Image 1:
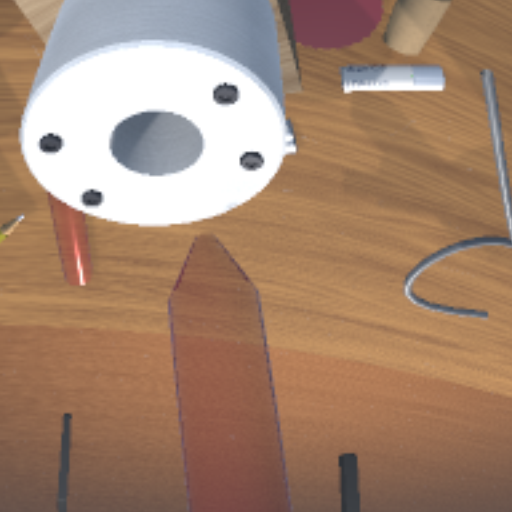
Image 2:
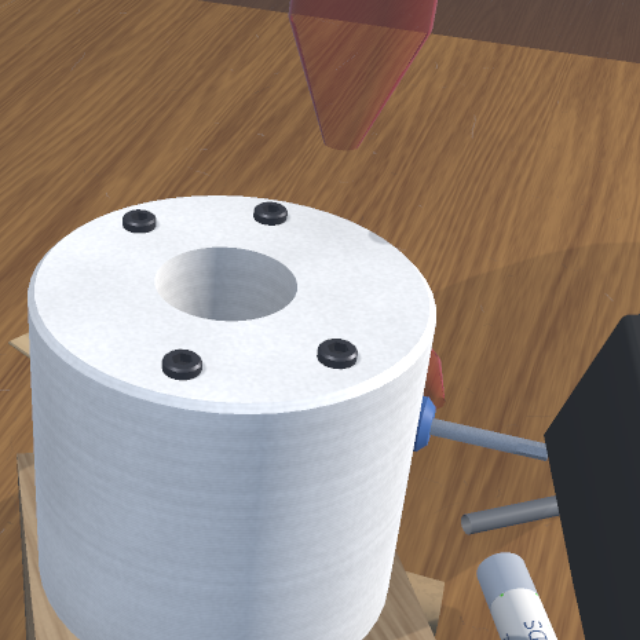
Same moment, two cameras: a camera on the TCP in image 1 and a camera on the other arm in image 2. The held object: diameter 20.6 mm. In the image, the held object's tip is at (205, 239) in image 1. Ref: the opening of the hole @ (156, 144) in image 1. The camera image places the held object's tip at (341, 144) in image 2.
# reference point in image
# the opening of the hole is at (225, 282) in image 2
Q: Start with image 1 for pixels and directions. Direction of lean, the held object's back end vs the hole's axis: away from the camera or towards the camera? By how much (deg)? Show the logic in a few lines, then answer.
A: Tip at (205, 239)
50 mm back along its center line: (229, 427)
If it were straight, that would be at (202, 425)
The difference has a component of 2.6 px away from the camera
At about 1.92 px/mm, that's 2.6 / 1.92 = 1.4 mm
Its back end leans asin(1.4 / 50) = 2° that way, so its tip points towards the camera
=> 2° away

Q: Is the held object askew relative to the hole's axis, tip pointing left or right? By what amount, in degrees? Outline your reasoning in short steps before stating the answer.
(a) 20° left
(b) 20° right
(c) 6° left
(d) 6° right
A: Tip at (205, 239)
50 mm back along its center line: (229, 427)
If it were straight, that would be at (202, 425)
The difference has a component of 27.4 px right
At about 4.86 px/mm, that's 27.4 / 4.86 = 5.6 mm
Its back end leans asin(5.6 / 50) = 6° that way, so its tip points left
=> c

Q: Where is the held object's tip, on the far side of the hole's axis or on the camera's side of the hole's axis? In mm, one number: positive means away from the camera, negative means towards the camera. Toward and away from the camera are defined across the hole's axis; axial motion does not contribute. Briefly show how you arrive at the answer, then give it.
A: Image 1: tip at (205, 239), hole at (156, 144)
Image 2: tip at (341, 144), hole at (225, 282)
Let g be the gap along the axis, d the offset away from image 1's camera, and s the offset to the right in image 1
s ≈ 12.6 mm
In image 1 it looks 22.7 mm out along the axis: 0.65 g + 0.76 d - 0.05 s = 22.7
In image 2 it looks 21.7 mm out along the axis: 0.86 g - 0.07 d + 0.51 s = 21.7
Solving: g = 18.9 mm, d = 14.5 mm
=> 14.5
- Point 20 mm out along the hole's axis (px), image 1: (151, 200)
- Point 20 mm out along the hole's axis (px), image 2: (233, 164)
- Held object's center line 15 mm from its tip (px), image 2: (356, 45)
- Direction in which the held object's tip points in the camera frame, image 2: [-0.05, 0.87, 0.50]
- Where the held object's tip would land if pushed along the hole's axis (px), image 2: (328, 254)
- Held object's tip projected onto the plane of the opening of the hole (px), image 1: (206, 186)
